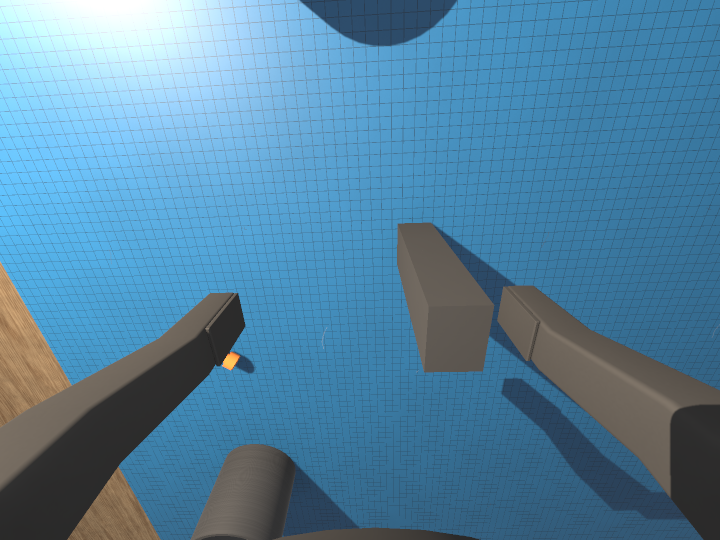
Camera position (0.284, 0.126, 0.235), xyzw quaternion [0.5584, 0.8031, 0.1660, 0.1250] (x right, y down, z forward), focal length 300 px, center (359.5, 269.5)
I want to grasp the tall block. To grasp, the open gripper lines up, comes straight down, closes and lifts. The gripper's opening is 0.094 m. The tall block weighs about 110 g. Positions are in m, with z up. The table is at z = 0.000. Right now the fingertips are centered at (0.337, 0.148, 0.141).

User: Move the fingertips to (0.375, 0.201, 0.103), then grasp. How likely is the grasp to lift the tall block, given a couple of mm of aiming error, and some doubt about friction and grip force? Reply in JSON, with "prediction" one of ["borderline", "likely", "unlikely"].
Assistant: {"prediction": "unlikely"}

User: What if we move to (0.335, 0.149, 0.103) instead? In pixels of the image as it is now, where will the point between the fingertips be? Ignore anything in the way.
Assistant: (371, 263)

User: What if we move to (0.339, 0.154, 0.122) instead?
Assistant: (381, 291)
